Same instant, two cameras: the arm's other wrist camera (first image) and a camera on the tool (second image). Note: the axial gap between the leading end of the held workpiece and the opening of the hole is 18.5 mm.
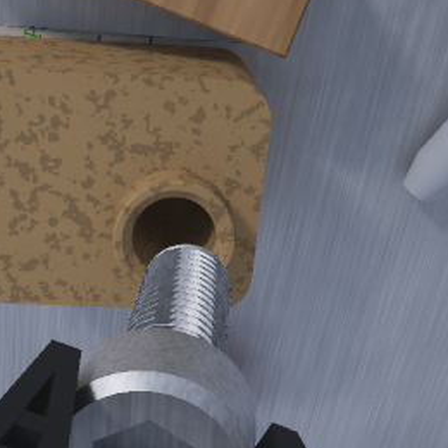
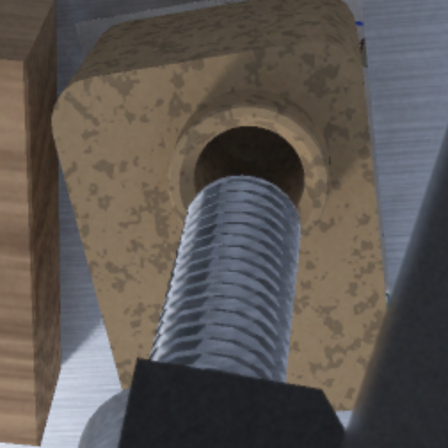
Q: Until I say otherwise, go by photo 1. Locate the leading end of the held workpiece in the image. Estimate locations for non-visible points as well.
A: [186, 284]
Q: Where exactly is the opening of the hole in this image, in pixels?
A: [174, 241]
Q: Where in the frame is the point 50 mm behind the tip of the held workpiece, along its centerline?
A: [156, 428]
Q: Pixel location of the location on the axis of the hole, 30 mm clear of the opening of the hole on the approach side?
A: [181, 310]
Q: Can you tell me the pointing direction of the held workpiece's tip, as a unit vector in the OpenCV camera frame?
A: [0.10, -0.46, 0.88]
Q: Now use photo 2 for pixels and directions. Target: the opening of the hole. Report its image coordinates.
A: [248, 185]
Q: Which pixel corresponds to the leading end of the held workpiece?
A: [243, 225]
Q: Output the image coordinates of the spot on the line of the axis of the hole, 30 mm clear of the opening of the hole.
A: [235, 273]
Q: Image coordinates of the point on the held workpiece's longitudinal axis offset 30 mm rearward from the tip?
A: [218, 365]
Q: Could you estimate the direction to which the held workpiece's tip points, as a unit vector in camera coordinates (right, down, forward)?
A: [0.11, -0.67, 0.73]
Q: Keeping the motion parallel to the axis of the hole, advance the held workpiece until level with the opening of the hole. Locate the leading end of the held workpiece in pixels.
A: [250, 175]
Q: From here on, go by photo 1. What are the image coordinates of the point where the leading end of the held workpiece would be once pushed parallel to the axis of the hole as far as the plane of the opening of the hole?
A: [181, 244]
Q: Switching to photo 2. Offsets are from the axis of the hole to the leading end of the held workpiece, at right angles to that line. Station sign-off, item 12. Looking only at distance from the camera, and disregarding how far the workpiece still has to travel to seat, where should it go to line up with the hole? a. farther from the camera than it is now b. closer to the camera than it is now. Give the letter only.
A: a
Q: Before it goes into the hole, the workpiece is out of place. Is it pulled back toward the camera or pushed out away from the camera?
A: Pulled back
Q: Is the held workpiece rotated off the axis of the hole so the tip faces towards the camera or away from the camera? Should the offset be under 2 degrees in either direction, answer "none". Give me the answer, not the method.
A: towards
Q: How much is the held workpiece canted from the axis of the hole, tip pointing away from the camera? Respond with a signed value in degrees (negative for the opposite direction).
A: -8
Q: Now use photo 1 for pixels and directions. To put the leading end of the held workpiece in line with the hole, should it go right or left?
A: left
